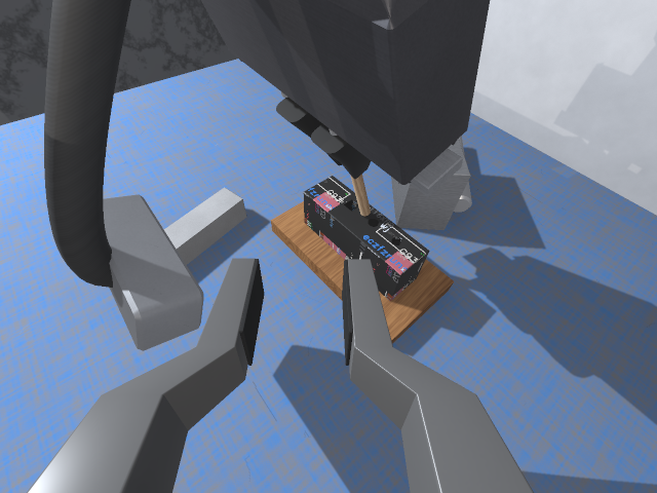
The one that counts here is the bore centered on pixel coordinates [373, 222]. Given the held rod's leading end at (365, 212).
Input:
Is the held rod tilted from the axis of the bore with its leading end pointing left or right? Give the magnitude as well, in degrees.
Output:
right, 16.5 degrees
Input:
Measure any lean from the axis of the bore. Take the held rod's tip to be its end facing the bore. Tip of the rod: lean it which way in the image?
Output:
Left
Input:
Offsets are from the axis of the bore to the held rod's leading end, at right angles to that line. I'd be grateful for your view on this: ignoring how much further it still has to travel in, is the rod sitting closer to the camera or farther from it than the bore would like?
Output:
farther
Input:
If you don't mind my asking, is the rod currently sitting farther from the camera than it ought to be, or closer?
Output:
farther
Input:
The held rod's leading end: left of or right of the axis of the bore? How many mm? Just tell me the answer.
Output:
left, 5.9 mm
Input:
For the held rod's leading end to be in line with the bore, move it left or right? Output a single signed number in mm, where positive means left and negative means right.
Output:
-5.9
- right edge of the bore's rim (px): (378, 223)
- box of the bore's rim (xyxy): [367, 218, 378, 226]
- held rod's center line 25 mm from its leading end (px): (358, 183)
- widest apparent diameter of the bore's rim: 11 px
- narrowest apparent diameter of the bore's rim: 8 px
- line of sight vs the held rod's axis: 43.6 degrees
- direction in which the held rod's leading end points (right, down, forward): [0.25, 0.59, 0.76]
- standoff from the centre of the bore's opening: 2.1 mm
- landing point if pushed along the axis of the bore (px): (365, 214)
